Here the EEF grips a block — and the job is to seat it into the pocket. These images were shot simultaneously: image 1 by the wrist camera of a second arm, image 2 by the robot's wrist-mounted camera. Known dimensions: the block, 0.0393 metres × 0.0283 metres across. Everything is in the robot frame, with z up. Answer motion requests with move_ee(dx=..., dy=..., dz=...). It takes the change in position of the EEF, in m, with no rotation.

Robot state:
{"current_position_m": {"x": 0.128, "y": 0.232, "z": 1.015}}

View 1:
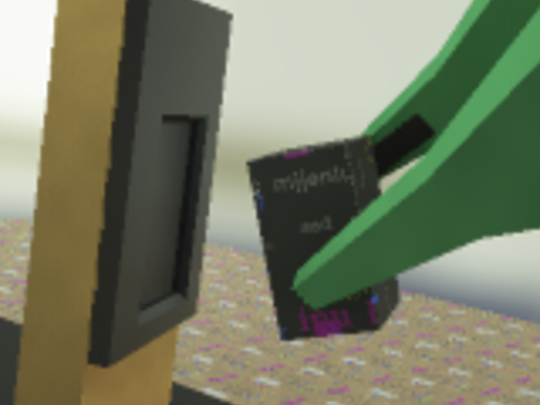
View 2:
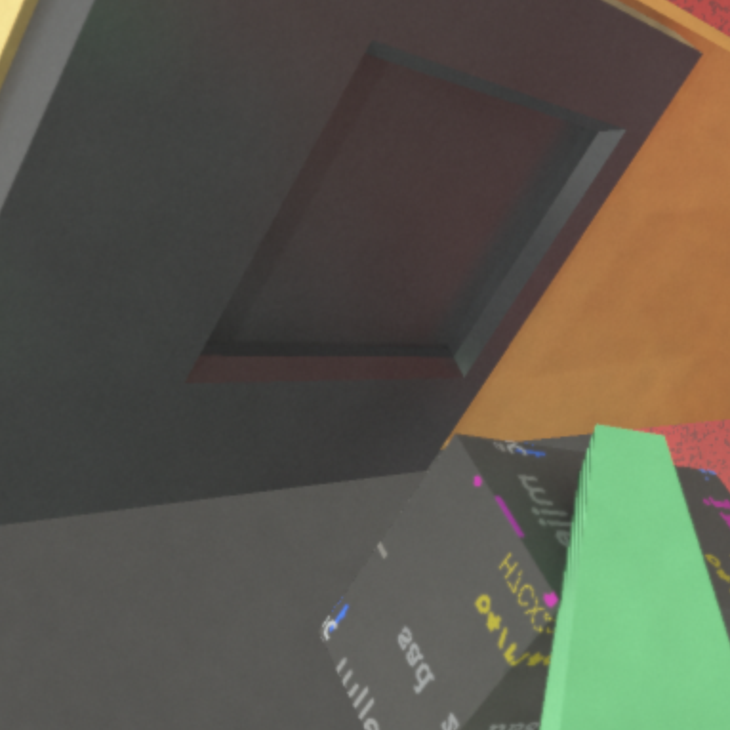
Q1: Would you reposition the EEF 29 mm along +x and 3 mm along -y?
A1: move_ee(dx=0.029, dy=-0.003, dz=0.000)
